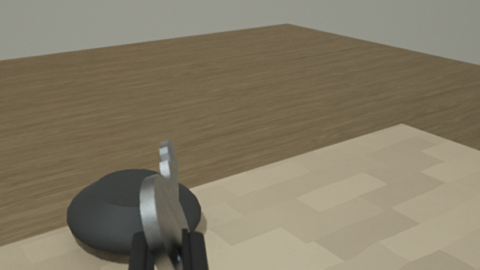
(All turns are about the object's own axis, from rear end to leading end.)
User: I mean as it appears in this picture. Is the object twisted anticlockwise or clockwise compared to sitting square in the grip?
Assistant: anticlockwise
